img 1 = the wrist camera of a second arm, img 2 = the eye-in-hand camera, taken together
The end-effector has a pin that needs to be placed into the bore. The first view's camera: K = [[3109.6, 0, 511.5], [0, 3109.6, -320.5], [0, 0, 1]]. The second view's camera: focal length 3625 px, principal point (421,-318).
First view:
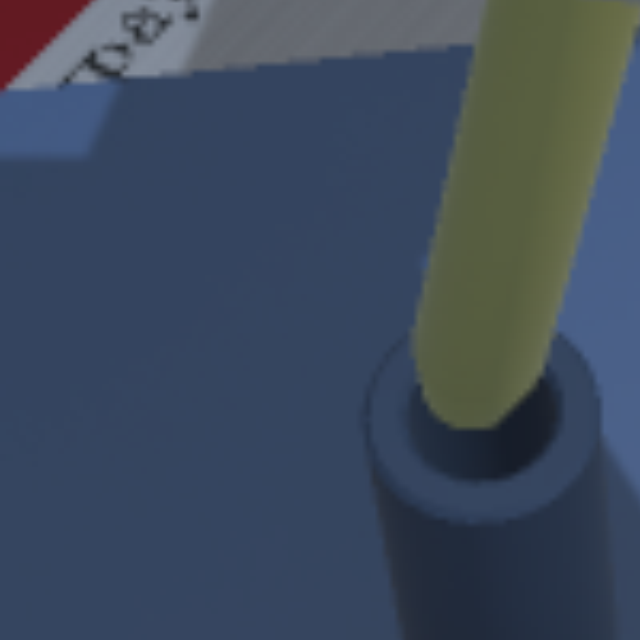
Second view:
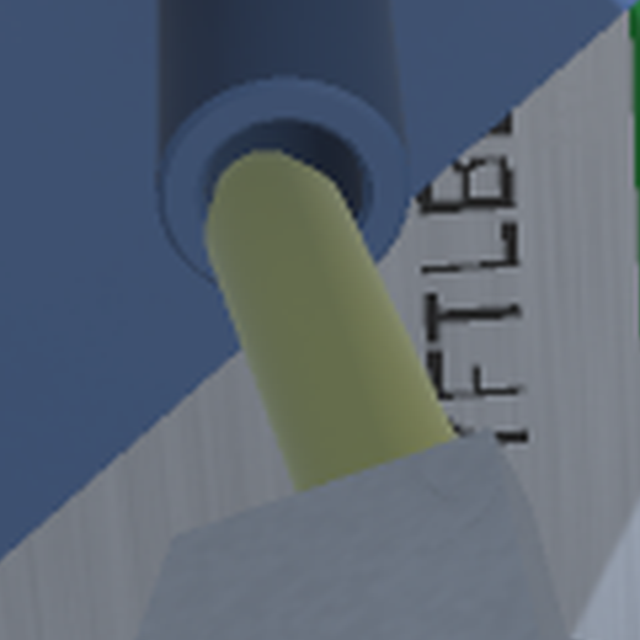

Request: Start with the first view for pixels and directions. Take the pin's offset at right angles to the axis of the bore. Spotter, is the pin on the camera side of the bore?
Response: No

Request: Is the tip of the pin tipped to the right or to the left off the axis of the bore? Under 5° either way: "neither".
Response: left

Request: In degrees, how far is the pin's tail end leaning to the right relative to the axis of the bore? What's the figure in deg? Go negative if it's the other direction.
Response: +12
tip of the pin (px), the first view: (468,388)
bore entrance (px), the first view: (480,409)
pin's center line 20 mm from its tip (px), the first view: (526,152)
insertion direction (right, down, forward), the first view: [0.06, 0.68, 0.73]
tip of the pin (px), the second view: (263,197)
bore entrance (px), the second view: (284,195)
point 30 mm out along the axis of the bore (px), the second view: (305,595)
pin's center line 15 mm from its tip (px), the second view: (320,332)
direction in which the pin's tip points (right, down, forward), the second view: [-0.20, -0.24, 0.95]
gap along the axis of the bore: 1 mm
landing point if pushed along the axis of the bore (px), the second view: (263,190)
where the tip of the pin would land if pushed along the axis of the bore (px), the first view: (469,395)

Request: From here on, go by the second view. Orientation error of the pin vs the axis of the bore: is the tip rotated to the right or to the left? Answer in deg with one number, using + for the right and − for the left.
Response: -8

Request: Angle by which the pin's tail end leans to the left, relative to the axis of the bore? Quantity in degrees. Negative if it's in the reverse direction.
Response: -8
